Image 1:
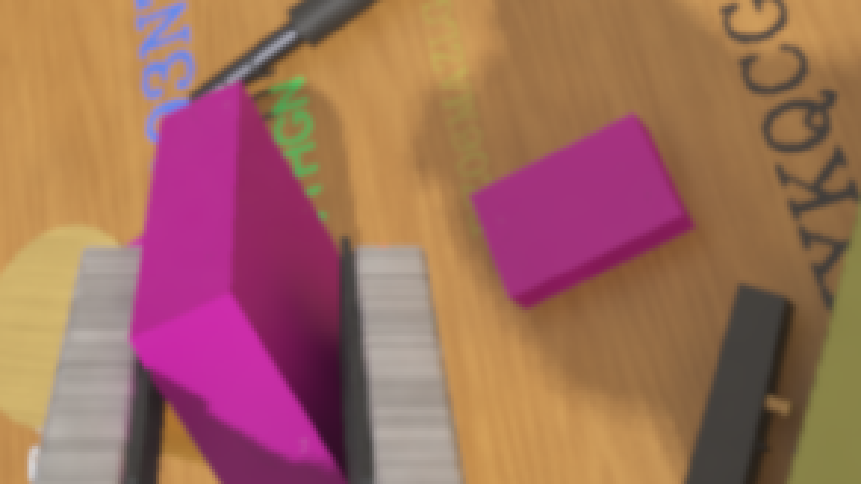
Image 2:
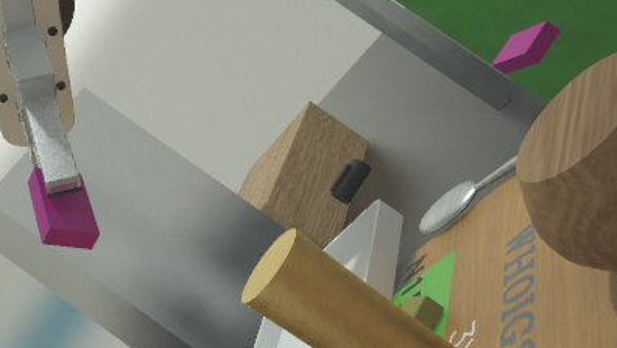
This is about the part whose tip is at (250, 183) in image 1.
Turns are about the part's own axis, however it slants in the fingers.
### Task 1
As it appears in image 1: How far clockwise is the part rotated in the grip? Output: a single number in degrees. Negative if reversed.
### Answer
-28

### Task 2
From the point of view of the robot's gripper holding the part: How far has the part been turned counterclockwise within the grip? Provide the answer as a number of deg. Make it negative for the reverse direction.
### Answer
+28

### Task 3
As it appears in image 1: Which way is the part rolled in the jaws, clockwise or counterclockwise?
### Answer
counterclockwise
